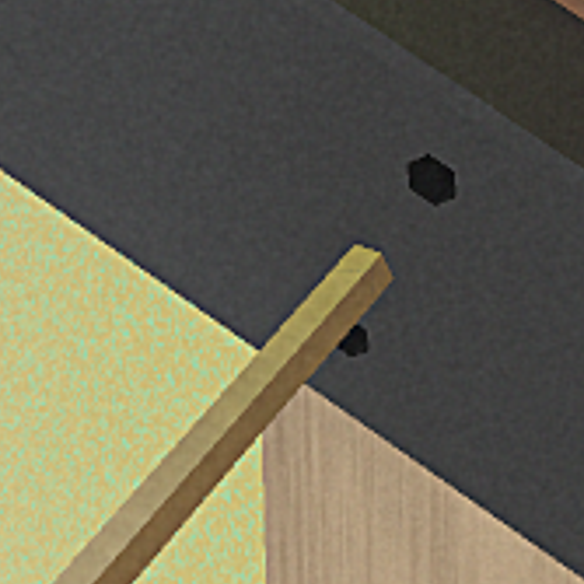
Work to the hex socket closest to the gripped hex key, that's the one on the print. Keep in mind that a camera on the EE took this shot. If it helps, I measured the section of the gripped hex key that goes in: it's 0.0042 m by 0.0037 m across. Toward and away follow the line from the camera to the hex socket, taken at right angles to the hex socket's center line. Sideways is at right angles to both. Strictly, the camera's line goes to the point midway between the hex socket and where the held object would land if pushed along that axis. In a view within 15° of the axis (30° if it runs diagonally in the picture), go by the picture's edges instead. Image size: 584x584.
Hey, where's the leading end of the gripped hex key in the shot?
(368, 268)
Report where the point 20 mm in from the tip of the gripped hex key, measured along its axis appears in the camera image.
(226, 431)
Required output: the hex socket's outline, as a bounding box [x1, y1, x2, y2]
[407, 155, 456, 205]
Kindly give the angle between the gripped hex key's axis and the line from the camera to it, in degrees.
44
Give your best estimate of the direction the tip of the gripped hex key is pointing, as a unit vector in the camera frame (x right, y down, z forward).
[0.54, -0.64, 0.56]
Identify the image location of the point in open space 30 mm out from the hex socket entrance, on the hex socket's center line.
(230, 414)
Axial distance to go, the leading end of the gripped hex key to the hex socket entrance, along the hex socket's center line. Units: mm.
16 mm
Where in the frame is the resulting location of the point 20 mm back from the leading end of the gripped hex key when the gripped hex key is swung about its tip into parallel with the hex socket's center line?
(220, 441)
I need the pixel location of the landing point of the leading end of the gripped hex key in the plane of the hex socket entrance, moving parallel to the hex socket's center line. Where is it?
(469, 150)
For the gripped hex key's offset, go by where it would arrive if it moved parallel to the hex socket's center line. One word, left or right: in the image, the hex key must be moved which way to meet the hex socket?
left
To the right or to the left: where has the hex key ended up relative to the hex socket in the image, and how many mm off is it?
To the right, 1 mm
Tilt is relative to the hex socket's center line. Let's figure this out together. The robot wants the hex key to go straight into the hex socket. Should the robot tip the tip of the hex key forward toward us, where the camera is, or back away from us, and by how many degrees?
Forward toward us, 3 degrees.
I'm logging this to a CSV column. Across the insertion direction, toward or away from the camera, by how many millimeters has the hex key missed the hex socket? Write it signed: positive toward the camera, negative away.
5
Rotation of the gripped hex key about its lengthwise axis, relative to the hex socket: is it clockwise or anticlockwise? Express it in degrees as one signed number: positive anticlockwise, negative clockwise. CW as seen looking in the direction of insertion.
21
